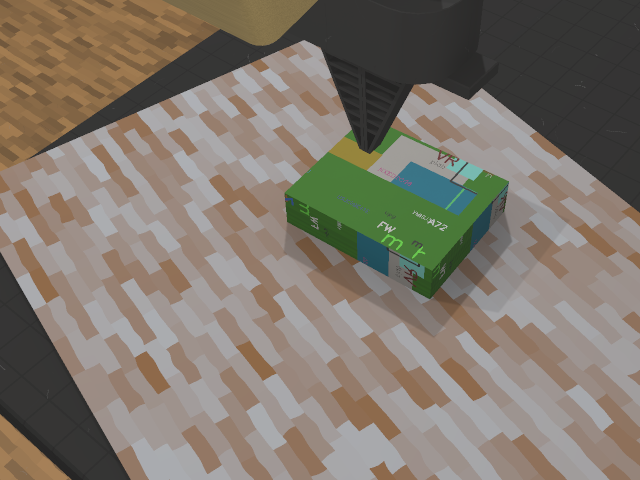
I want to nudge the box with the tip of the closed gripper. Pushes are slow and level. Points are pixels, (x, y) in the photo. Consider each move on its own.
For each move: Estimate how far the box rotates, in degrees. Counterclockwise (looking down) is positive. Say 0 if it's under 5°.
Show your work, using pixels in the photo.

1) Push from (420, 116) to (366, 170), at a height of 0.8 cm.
Center of mass: (396, 202)
Looking along the push, its line passes 3.6 cm right of the center of mass.
Pushing on the right turns it counterclockwise.
Answer: 16

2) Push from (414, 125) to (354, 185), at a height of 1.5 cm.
Center of mass: (396, 202)
Looking along the push, its line passes 3.0 cm right of the center of mass.
Pushing on the right turns it counterclockwise.
Answer: 28
